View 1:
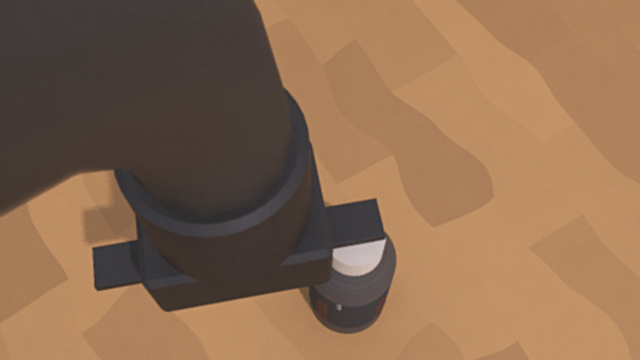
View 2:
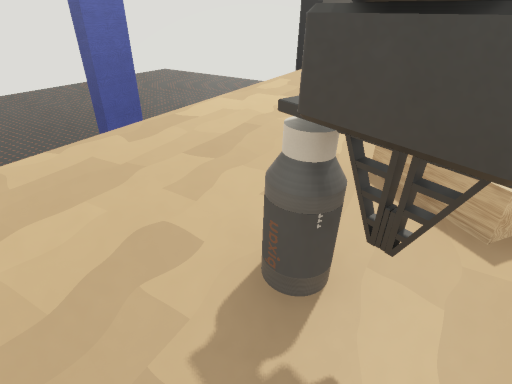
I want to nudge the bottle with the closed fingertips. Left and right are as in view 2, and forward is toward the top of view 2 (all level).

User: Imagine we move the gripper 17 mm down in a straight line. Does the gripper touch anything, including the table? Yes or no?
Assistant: Yes
